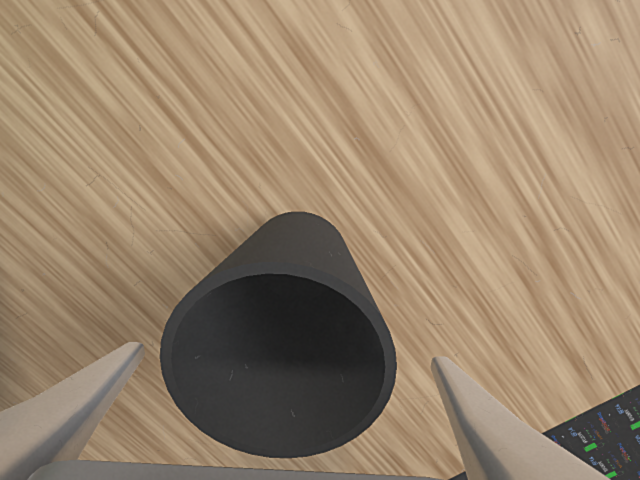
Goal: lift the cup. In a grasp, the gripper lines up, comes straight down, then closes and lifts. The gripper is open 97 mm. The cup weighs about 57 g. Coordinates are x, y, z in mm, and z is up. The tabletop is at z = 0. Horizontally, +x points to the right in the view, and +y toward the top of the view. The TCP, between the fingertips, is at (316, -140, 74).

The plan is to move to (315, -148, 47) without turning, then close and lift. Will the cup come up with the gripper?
Yes

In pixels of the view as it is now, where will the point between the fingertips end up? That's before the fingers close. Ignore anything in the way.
(291, 331)

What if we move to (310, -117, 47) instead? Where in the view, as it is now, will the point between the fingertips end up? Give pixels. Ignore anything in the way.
(276, 261)

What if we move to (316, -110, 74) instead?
(284, 276)

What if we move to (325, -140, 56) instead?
(313, 327)

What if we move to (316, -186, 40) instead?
(297, 392)
